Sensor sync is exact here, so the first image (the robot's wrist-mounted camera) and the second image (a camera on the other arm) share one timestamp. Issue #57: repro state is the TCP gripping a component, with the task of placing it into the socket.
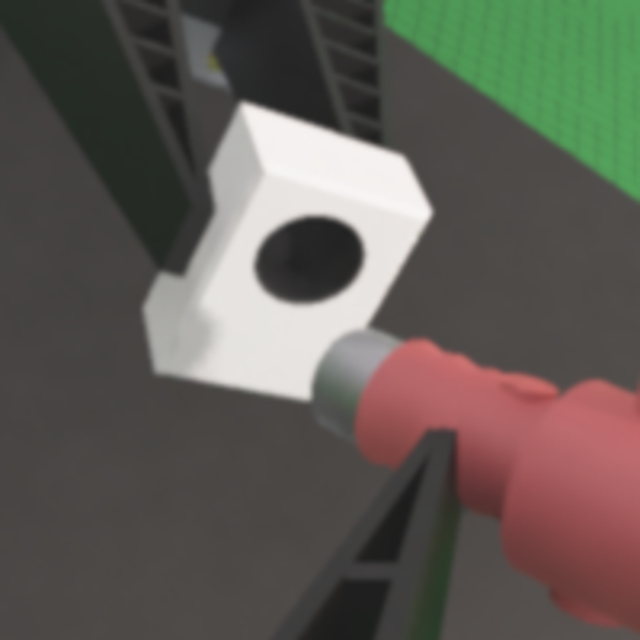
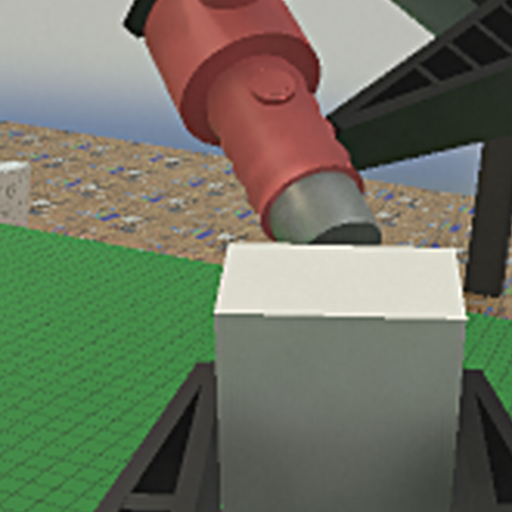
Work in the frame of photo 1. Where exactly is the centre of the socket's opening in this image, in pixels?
[310, 261]
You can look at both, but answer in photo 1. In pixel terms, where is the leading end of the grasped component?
[347, 377]
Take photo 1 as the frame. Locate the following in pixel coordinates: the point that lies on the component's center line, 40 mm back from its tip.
[610, 498]
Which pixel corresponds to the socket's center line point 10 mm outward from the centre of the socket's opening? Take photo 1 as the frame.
[326, 304]
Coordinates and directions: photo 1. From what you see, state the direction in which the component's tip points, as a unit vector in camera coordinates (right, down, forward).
[-0.82, -0.31, 0.47]
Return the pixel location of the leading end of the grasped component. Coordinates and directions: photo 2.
[339, 253]
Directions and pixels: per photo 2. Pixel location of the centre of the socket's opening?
[343, 332]
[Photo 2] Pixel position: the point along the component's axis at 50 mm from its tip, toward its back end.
[216, 26]
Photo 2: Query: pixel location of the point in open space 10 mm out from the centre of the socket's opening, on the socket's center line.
[344, 289]
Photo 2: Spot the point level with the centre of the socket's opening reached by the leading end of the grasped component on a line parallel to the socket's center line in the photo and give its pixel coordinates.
[336, 344]
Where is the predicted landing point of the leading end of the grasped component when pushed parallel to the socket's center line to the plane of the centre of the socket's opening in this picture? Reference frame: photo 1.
[310, 272]
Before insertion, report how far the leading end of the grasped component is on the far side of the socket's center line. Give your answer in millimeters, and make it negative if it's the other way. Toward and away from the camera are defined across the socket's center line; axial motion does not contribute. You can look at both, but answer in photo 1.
+1.9
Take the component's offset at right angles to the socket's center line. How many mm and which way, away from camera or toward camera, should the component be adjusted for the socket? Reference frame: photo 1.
1.9 mm toward the camera.
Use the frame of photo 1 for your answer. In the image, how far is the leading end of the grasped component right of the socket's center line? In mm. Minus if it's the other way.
-0.6
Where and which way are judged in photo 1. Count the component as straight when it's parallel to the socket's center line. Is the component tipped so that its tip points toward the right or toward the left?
Its tip points toward the left.
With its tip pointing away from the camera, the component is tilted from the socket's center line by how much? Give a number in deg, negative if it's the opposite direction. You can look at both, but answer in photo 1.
+1
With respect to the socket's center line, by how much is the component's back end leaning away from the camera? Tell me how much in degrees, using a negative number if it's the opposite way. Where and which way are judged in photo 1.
-1
